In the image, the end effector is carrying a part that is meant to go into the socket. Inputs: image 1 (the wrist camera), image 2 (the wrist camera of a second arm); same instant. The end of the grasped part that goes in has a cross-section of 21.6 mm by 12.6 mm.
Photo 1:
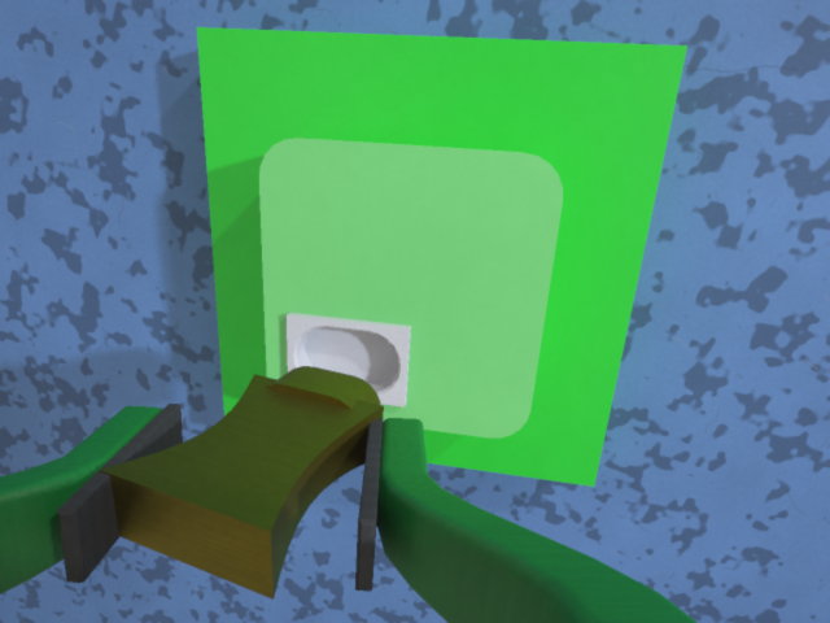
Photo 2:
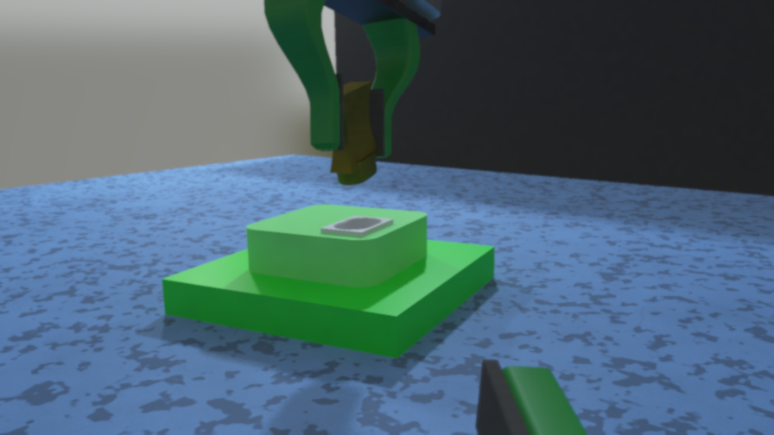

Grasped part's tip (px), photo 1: (333, 399)
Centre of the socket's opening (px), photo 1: (346, 361)
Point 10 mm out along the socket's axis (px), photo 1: (333, 380)
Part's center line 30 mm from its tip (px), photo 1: (227, 492)
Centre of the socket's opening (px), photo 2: (358, 223)
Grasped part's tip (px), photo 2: (358, 177)
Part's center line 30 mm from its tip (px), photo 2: (348, 108)
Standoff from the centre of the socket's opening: 19.6 mm
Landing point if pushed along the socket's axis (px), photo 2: (359, 221)
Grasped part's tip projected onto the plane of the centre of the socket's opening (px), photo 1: (358, 358)
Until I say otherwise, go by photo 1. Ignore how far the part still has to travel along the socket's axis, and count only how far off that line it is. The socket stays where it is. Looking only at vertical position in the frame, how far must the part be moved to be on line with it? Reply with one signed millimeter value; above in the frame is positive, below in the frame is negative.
-1.0 mm
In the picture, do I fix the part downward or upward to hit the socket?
Fix it downward in the picture.
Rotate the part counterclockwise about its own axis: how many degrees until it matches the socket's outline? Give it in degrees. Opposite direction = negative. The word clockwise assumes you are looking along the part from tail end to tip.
0.0
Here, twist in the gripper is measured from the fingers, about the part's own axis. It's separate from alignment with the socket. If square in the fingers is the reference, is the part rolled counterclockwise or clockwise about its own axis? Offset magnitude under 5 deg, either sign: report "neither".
neither
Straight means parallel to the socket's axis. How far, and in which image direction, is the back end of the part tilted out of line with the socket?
11.9° to the left
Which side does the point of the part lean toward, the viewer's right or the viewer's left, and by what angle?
The viewer's right, 11.9°
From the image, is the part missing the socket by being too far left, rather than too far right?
No
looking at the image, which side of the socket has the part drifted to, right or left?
right
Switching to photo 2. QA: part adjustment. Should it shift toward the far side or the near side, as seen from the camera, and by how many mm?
Near side, 3.1 mm
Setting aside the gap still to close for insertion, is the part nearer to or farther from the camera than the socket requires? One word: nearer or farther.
farther
